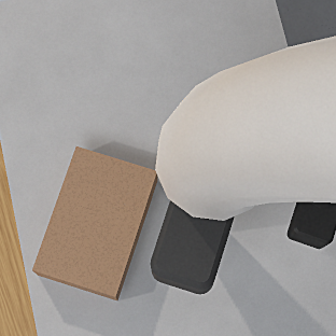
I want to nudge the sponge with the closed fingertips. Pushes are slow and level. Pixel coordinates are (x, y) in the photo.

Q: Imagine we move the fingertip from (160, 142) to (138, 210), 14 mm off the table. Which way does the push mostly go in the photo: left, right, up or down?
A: down

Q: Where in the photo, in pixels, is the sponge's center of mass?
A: (97, 223)

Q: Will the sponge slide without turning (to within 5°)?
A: No
